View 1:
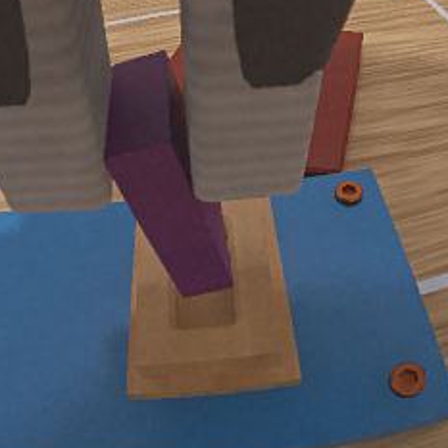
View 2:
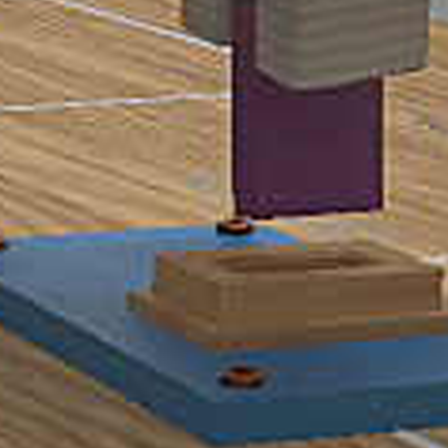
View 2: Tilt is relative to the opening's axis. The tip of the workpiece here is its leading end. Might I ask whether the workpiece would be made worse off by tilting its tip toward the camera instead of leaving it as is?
Yes

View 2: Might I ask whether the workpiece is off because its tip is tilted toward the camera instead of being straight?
Yes

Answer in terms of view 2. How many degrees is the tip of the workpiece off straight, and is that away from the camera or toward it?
7°, toward the camera

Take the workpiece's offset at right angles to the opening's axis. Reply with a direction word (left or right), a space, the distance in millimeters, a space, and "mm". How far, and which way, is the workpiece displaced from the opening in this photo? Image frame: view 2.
right 0.8 mm

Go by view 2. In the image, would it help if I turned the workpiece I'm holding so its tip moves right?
No

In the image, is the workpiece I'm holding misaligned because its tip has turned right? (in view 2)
Yes
